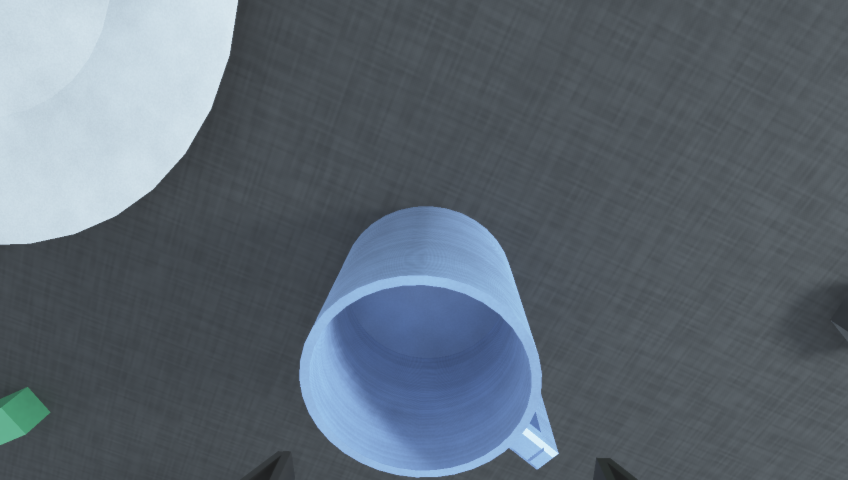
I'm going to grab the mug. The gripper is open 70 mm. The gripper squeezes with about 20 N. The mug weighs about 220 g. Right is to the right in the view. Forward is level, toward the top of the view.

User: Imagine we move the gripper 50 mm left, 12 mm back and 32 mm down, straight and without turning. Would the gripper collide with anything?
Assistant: No

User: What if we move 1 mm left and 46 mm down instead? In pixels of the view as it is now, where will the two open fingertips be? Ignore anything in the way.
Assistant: [330, 352] and [547, 355]

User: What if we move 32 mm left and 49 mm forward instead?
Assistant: [112, 274] and [459, 276]

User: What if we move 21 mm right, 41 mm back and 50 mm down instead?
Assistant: [400, 445] and [597, 449]

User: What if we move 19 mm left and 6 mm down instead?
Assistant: [226, 443] and [509, 449]
